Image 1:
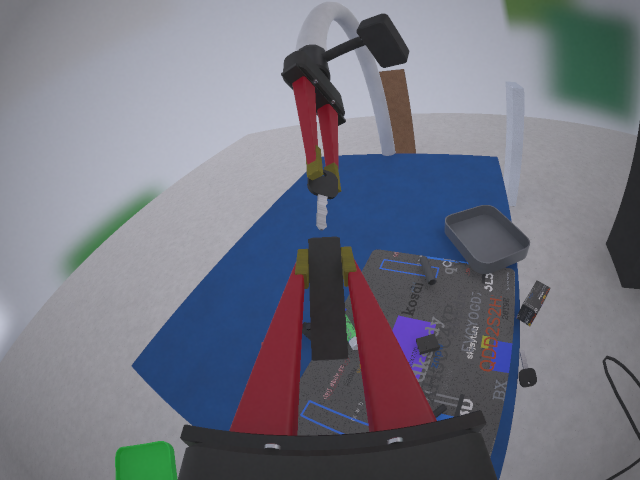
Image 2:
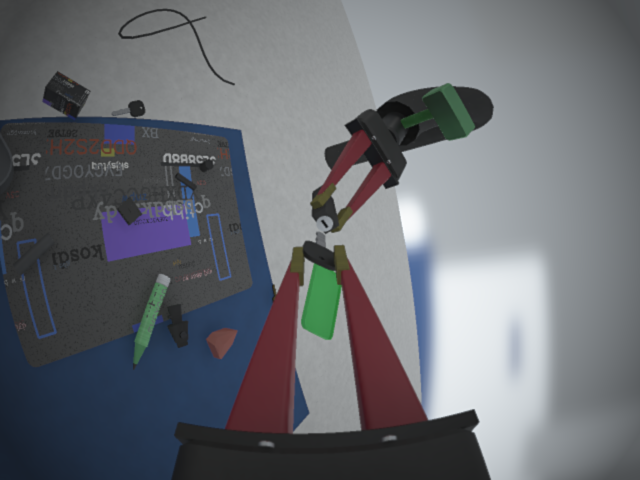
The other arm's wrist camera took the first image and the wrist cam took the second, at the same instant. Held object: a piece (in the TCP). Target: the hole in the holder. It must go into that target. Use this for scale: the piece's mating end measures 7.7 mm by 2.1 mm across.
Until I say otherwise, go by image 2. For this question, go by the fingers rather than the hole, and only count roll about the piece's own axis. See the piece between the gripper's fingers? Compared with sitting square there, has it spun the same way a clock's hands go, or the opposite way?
It has spun the same way as a clock's hands, by 30°.
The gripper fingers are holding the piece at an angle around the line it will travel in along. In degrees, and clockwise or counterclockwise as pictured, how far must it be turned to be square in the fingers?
30 degrees, counterclockwise
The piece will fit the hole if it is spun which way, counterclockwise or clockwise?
clockwise
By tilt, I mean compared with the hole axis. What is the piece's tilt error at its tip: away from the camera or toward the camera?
The tip is off by 4° away from the camera.
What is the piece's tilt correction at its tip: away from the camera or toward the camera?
The tip needs 4° toward the camera.
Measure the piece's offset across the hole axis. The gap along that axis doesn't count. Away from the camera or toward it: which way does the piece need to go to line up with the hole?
toward
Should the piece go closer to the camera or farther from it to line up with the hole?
Closer
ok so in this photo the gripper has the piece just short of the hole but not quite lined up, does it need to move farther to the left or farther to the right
farther to the right
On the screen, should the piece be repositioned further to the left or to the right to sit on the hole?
It should be repositioned further to the right.
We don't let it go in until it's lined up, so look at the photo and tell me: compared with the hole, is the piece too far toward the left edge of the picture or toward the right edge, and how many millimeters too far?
Toward the left edge, 4 mm
